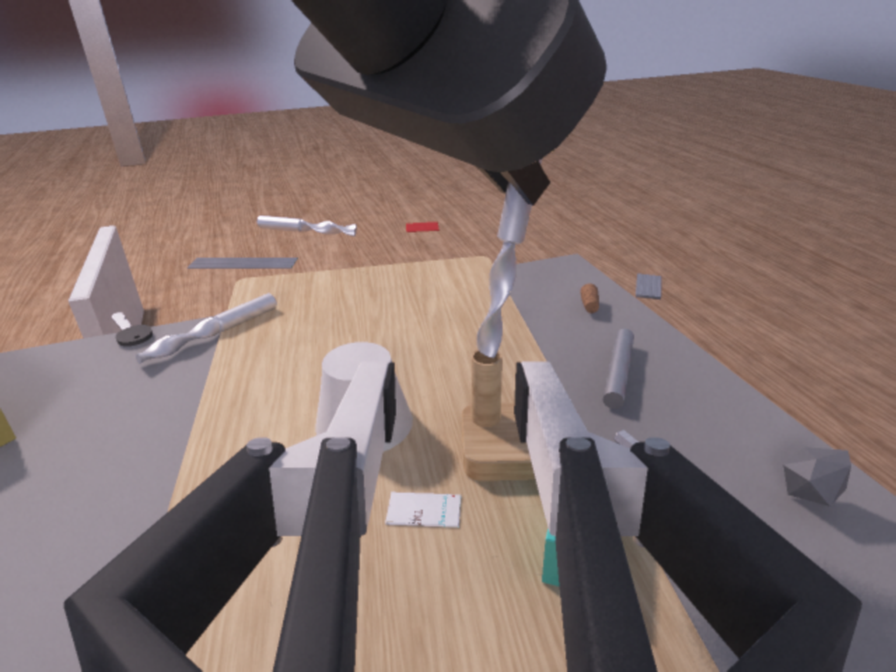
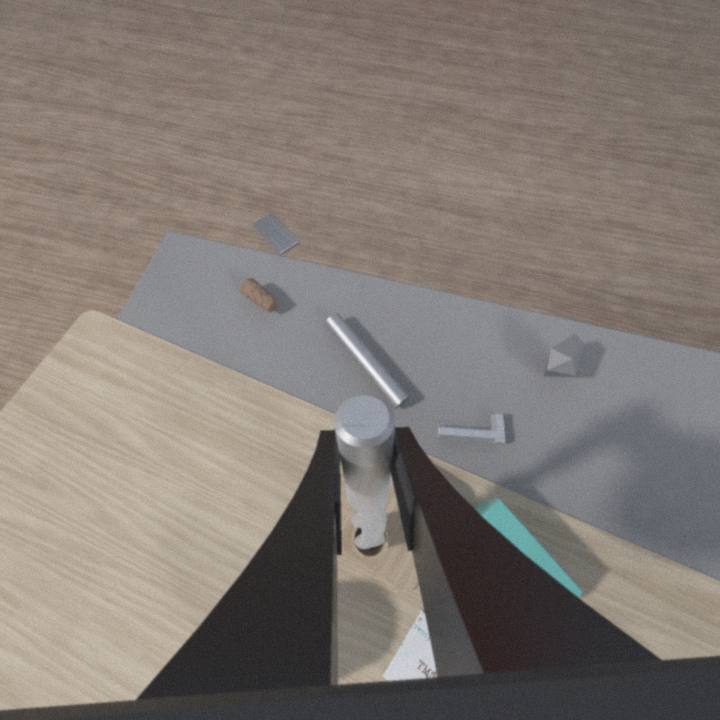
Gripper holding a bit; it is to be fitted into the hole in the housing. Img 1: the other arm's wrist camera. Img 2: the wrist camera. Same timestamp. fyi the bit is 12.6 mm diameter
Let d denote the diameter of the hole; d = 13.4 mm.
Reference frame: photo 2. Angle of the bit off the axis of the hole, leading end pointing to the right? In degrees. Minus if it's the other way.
2
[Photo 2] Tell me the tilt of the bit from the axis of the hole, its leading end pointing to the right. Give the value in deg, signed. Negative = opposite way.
2
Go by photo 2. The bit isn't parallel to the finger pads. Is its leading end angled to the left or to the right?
right
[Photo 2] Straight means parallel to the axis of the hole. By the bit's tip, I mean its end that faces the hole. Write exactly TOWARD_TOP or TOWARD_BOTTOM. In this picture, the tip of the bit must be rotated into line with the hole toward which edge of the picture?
TOWARD_TOP
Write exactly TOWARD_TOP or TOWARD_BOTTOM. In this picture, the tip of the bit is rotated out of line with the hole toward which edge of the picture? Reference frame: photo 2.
TOWARD_BOTTOM
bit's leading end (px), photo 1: (486, 352)
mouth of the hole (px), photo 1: (486, 356)
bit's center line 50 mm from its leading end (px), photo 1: (506, 255)
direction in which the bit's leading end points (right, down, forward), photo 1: [-0.17, 0.92, 0.36]
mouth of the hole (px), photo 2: (369, 538)
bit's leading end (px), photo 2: (369, 539)
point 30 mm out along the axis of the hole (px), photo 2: (373, 542)
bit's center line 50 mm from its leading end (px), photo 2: (368, 501)
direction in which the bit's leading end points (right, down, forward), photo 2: [0.03, 0.62, 0.79]
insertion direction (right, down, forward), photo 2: [-0.01, 0.39, 0.92]
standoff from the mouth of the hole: 2.5 mm
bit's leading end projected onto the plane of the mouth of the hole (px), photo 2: (369, 539)
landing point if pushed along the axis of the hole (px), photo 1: (485, 356)
